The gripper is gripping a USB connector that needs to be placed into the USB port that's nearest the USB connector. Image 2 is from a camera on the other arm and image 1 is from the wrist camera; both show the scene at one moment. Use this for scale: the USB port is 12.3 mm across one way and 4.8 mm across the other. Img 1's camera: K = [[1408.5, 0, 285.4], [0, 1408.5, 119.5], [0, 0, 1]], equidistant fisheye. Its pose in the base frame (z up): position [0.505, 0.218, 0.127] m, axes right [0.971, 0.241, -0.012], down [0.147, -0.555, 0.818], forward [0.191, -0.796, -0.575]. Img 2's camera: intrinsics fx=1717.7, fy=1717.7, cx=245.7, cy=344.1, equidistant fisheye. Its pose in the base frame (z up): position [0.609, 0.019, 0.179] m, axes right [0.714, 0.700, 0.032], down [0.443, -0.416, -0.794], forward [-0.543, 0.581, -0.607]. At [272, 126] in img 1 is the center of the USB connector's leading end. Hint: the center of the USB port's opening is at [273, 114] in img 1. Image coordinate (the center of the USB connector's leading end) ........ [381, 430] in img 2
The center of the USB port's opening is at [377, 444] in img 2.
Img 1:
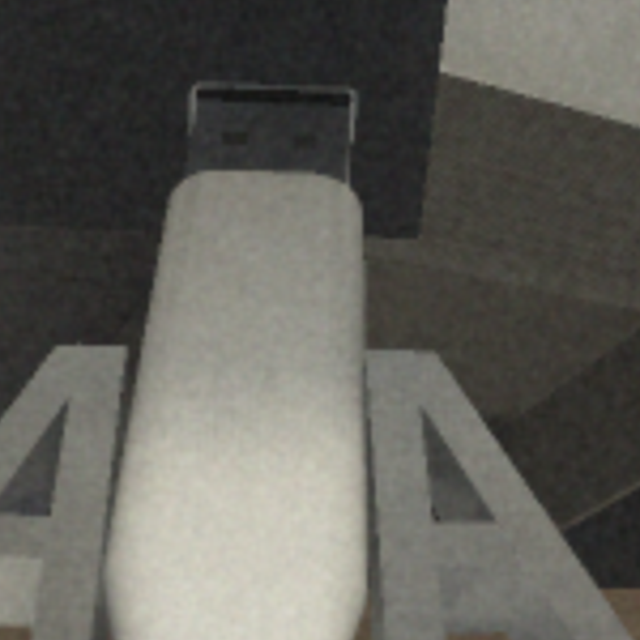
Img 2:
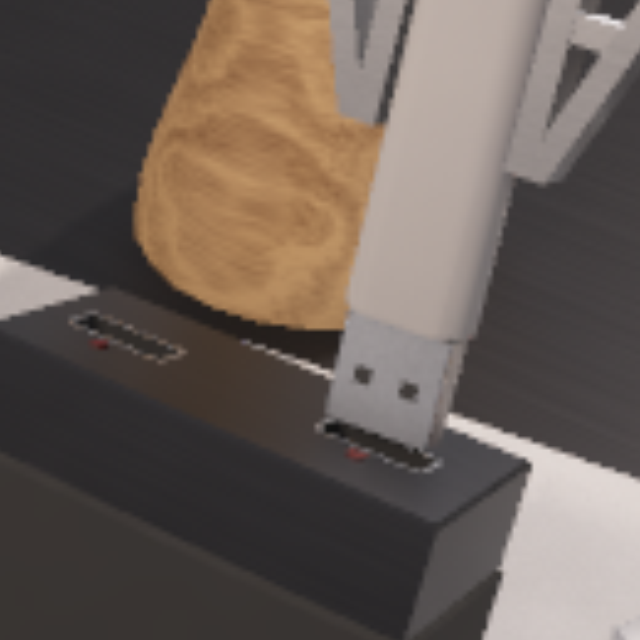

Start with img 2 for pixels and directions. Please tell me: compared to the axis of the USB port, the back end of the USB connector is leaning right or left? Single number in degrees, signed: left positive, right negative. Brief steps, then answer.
Tip at [381, 430]
30 mm back along its center line: [450, 152]
If it were straight, that would be at [455, 157]
The difference has a component of 6.0 px left
At about 10.02 px/mm, that's 6.0 / 10.02 = 0.6 mm
Its back end leans asin(0.6 / 30) = 1° that way, so its tip points right
Answer: 1
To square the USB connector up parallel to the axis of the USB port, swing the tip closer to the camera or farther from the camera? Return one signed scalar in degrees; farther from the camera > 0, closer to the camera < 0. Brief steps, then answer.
If it were straight, the USB connector would be seen about 69° from end-on
It's seen about 73° from end-on
Its back end leans 73 - 69 = 4° farther from the camera, so its tip points closer to the camera
Answer: 4
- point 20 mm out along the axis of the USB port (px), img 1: [271, 277]
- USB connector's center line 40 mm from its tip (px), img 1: [241, 494]
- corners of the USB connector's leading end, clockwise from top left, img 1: [197, 98], [349, 104], [346, 152], [197, 146]
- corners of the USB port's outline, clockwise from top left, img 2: [316, 428], [337, 418], [438, 461], [420, 472]
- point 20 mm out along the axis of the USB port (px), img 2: [426, 266]
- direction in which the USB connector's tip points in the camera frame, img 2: [-0.21, 0.94, 0.27]
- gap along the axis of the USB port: 1.6 mm
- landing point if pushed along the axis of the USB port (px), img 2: [377, 444]
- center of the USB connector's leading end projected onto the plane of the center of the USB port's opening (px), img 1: [272, 114]
